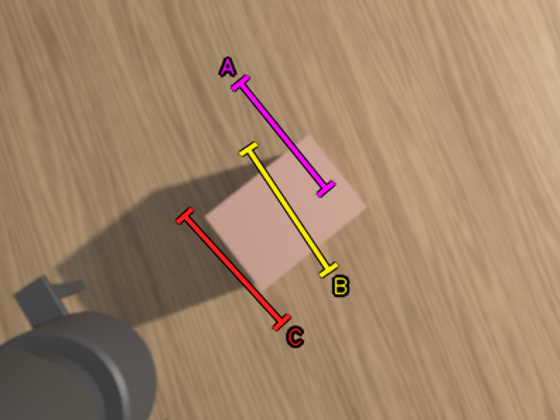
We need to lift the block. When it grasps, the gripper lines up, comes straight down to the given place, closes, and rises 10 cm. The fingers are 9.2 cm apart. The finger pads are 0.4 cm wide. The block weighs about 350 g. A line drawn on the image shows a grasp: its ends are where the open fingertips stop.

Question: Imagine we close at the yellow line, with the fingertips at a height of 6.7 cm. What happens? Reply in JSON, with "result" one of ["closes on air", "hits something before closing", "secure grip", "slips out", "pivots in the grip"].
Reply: {"result": "secure grip"}
